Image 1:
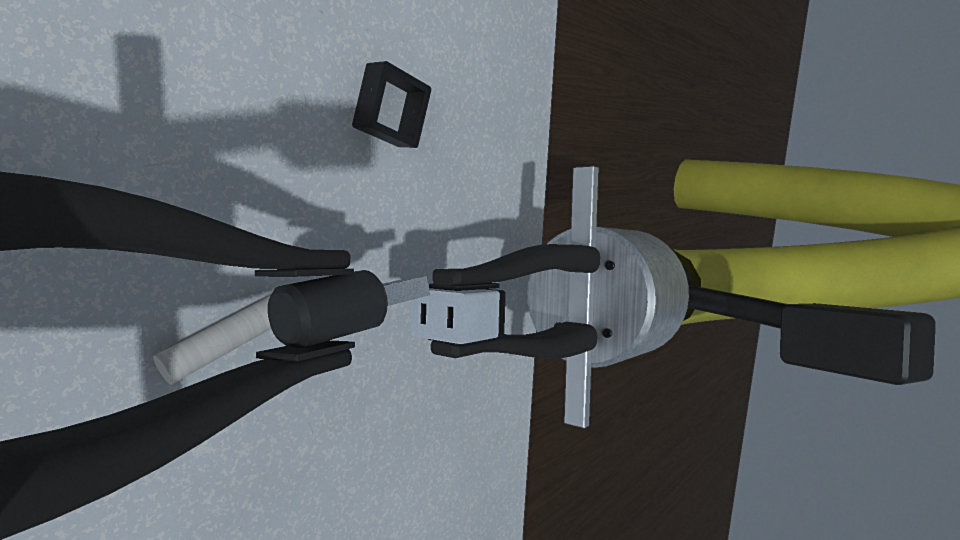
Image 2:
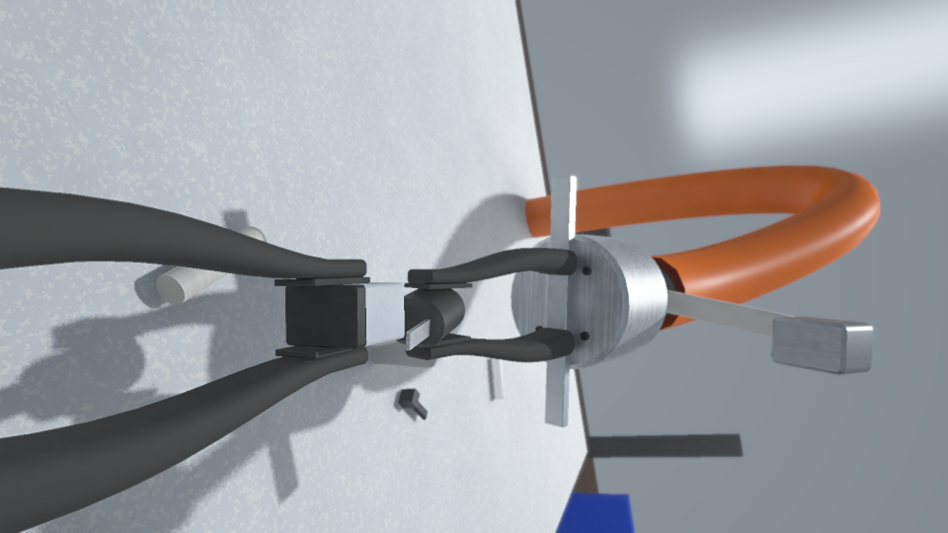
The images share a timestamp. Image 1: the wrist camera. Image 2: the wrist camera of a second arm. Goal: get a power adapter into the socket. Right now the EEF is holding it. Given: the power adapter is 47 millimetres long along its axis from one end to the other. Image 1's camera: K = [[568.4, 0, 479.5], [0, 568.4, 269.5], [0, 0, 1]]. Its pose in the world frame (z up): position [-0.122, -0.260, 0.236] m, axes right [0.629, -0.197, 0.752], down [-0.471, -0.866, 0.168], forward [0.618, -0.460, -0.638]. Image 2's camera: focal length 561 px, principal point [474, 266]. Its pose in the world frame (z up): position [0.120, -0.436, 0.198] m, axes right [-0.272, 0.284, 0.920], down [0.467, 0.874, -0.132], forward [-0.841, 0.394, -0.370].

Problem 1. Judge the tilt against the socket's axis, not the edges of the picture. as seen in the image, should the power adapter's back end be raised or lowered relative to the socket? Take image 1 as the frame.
it should be raised.
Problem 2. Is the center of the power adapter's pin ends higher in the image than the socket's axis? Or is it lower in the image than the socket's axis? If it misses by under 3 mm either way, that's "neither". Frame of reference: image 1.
Higher
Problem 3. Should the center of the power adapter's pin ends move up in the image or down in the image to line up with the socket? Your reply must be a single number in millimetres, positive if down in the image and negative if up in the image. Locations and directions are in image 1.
+10.4
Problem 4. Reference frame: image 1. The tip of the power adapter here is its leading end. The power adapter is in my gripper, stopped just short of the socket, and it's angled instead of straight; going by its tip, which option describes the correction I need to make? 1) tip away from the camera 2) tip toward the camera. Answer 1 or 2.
1
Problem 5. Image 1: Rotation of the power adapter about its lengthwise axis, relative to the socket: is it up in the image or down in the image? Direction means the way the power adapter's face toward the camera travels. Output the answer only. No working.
Up
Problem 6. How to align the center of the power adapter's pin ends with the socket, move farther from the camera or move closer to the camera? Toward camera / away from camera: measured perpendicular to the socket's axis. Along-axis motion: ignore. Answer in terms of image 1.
Farther
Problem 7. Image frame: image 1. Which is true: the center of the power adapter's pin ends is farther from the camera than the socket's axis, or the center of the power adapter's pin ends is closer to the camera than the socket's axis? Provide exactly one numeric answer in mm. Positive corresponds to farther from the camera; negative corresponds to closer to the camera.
-1.8
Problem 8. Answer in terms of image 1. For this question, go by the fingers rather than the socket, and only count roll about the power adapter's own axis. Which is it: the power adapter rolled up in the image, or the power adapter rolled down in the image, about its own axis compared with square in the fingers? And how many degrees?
5° up
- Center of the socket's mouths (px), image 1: [436, 315]
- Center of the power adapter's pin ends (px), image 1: [416, 286]
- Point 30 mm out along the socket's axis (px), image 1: [371, 323]
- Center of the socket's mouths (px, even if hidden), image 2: [370, 309]
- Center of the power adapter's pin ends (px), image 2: [390, 338]
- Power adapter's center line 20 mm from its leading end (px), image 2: [413, 323]
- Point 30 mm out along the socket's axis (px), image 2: [417, 303]
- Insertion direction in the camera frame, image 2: [-0.41, 0.01, -0.91]
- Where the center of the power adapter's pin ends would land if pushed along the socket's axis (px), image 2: [371, 342]
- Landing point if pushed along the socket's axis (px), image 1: [437, 285]
